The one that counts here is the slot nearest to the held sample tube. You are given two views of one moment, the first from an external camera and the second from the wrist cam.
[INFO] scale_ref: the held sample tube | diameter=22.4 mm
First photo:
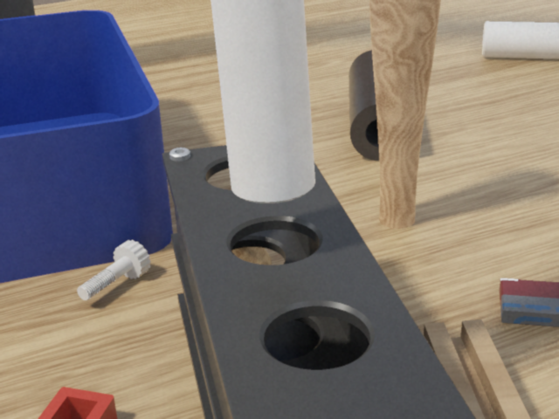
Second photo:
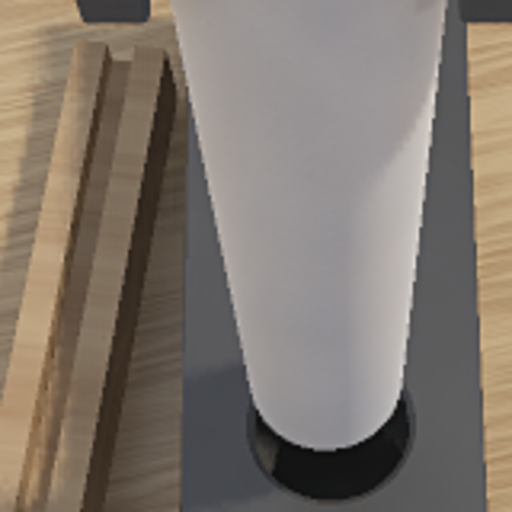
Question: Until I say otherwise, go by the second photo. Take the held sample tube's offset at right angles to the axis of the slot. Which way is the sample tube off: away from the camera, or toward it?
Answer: away
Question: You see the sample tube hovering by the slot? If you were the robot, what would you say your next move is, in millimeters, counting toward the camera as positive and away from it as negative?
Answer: +1 mm
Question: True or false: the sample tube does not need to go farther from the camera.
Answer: True
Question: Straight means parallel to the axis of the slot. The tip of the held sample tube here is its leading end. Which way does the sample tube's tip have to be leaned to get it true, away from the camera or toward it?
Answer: Toward
